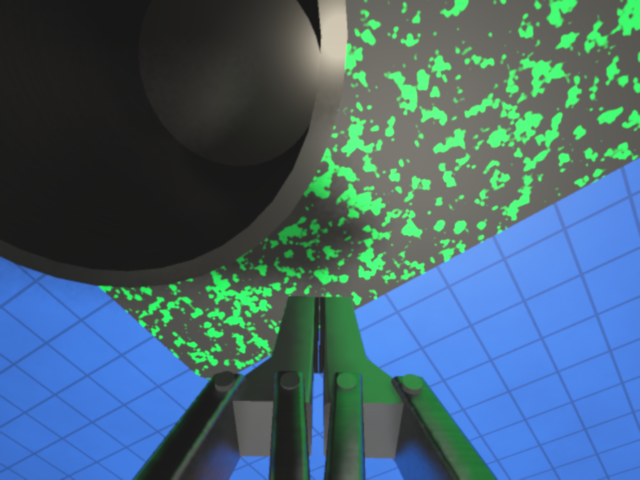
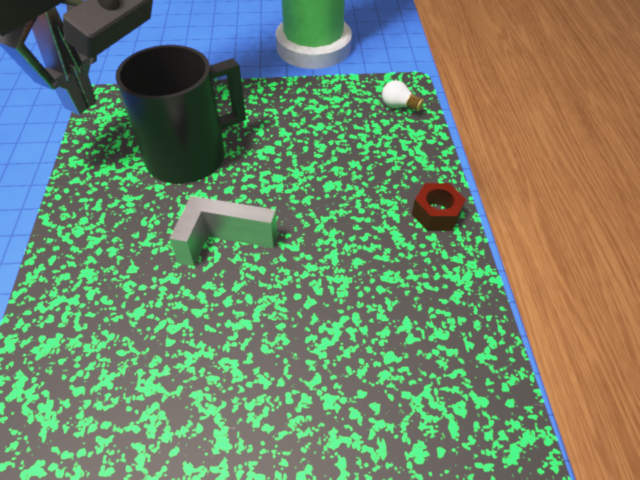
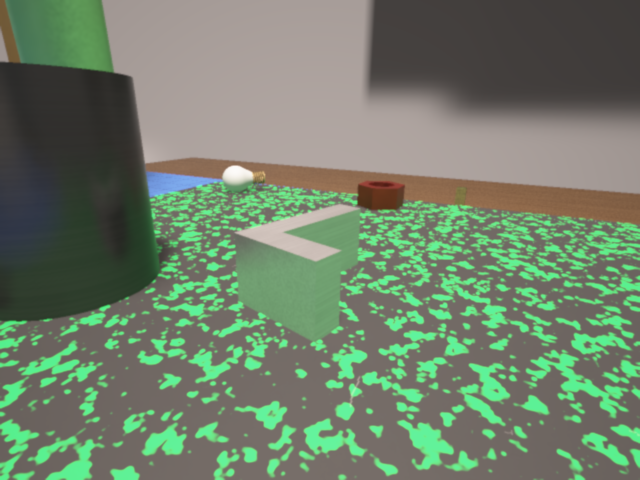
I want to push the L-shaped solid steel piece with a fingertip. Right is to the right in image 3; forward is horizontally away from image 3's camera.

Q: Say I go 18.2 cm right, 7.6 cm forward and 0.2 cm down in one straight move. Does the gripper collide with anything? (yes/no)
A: yes
